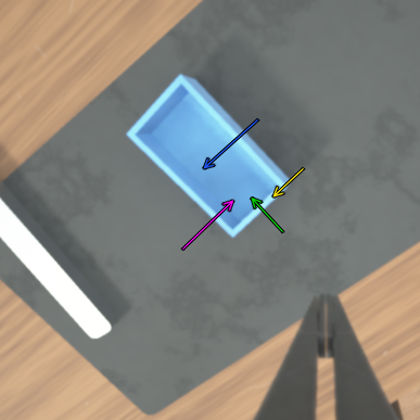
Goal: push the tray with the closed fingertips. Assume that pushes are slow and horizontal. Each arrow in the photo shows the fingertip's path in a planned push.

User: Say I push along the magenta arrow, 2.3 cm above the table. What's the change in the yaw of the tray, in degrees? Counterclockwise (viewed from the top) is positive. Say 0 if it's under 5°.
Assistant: 19
